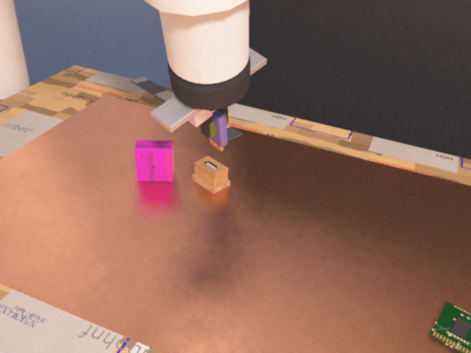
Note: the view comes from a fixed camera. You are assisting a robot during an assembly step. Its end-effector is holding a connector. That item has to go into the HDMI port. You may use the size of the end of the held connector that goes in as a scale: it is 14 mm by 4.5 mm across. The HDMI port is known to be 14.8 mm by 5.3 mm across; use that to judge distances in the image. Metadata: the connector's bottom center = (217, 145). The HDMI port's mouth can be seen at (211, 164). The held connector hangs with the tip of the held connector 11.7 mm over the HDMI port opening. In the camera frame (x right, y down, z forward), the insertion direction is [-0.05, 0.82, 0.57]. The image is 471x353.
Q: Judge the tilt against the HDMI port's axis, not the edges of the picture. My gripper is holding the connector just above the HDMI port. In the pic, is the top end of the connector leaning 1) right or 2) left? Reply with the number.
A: 2
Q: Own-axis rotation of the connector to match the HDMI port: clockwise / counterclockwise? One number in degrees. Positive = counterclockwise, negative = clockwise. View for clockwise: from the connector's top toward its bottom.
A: -1
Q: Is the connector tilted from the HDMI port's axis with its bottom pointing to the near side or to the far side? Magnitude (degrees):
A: far side, 21 degrees
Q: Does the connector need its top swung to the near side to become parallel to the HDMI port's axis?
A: no
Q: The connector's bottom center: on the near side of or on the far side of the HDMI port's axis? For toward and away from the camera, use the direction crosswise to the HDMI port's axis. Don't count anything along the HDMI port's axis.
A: far side
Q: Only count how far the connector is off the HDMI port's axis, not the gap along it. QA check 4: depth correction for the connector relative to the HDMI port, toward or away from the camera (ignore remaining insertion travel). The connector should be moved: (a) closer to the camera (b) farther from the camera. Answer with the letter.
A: a
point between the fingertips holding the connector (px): (215, 128)
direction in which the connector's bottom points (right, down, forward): [0.02, 0.57, 0.82]
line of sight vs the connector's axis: 38 degrees
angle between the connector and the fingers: 0 degrees
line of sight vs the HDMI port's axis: 57 degrees
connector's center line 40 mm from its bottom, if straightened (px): (219, 105)
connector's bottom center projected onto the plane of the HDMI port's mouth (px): (217, 156)
